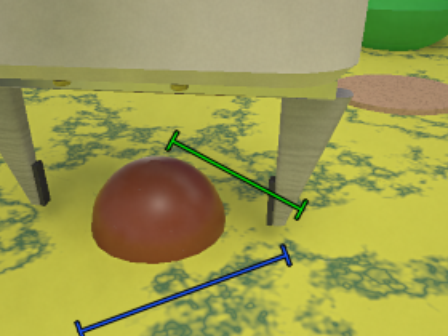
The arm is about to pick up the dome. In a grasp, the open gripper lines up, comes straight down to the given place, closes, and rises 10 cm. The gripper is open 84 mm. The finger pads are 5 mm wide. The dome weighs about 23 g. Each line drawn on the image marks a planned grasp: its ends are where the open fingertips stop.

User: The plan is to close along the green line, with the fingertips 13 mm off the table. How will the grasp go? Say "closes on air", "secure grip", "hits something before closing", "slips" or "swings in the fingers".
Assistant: closes on air
